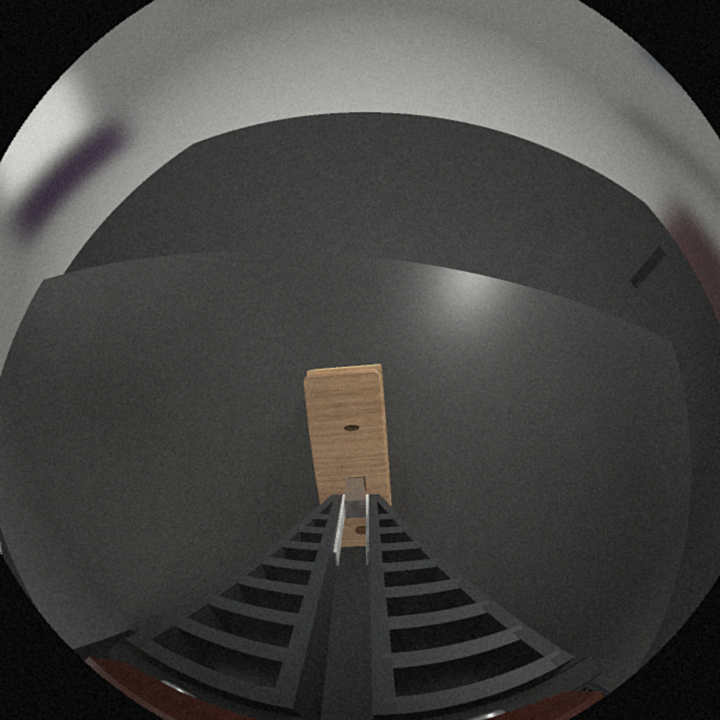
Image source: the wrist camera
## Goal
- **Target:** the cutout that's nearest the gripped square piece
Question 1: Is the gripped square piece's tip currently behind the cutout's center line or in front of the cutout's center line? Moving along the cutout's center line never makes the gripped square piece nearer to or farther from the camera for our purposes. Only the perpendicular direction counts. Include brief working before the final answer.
Tip at (355, 485), cutout at (357, 484)
Gap along the axis ≈ 18.8 mm
Pushed straight in, it lands at (356, 470)
Its miss has a component of 13.7 px toward the viewer
Scale that way ≈ 1.52 px/mm
Offset = 13.7 / 1.52 = 9.0 mm
Final answer: In front
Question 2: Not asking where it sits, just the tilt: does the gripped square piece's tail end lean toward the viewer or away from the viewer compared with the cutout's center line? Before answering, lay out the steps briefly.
If it were straight, the gripped square piece would be seen about 28° from end-on
It's seen about 22° from end-on
Its tail end leans 28 - 22 = 6° toward the viewer, so its tip points away from the viewer
Final answer: Toward
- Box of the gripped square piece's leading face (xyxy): [346, 477, 364, 493]
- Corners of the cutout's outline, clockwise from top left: (348, 477), (365, 476), (366, 490), (349, 491)
